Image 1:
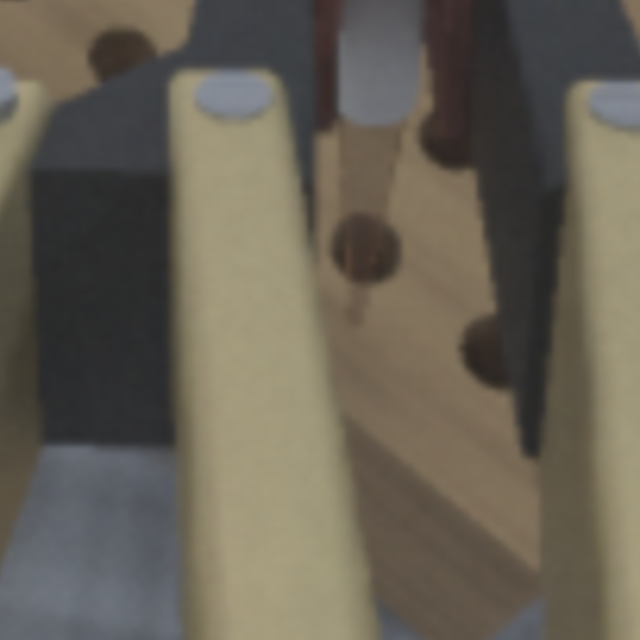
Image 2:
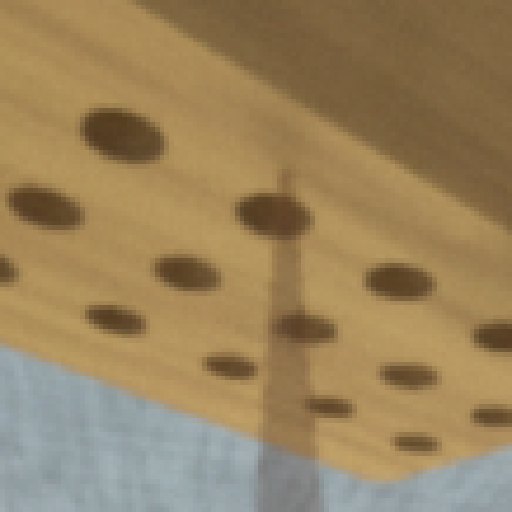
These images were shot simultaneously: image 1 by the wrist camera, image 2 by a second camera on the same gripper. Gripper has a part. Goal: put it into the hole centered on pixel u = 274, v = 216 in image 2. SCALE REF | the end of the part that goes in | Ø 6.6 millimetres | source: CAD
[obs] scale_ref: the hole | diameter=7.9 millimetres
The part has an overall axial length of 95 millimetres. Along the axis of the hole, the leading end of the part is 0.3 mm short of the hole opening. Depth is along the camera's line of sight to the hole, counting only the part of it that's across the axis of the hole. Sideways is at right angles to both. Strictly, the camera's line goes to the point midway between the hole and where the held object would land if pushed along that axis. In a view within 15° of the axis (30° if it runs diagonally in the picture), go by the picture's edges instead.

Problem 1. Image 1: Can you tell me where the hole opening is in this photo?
(365, 248)
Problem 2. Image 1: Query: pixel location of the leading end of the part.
(355, 322)
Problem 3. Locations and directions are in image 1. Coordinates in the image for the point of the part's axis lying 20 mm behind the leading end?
(364, 208)
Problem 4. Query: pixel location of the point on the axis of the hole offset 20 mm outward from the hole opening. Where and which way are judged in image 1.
(402, 172)
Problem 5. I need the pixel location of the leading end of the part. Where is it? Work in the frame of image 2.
(285, 172)
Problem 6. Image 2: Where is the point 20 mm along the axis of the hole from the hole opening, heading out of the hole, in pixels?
(247, 400)
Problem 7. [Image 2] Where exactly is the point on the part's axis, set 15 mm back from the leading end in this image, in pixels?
(287, 330)
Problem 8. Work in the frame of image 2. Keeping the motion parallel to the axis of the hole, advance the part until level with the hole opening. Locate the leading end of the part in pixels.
(286, 169)
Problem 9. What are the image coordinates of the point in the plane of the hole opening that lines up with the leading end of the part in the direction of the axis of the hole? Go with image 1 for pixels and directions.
(355, 323)
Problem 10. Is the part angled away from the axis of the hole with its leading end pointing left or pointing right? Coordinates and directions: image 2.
left
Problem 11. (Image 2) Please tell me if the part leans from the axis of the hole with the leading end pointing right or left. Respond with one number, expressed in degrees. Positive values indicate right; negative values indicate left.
-8.3
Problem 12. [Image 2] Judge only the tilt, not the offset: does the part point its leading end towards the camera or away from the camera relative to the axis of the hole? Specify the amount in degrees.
11.5° towards
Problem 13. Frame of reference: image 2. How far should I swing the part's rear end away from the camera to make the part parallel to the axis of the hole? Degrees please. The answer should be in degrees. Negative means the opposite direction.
-11.5
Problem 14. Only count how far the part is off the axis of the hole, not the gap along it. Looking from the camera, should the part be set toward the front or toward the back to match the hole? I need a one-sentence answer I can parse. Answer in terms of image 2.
It should be set toward the back.
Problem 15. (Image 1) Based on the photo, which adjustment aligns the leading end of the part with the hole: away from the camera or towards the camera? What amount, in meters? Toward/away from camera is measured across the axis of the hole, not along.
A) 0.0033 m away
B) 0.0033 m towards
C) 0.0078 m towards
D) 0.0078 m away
D
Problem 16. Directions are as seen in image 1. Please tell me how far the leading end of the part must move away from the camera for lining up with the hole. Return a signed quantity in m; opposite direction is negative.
0.0078
